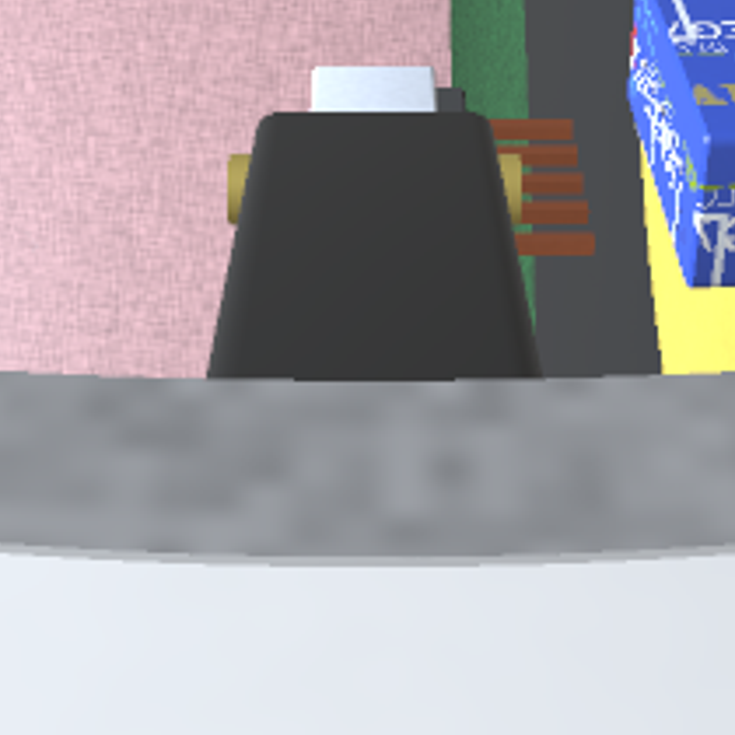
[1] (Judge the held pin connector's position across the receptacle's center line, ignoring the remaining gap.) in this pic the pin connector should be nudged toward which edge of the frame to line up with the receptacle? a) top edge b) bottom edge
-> a
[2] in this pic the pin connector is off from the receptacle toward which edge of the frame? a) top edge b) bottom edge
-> b
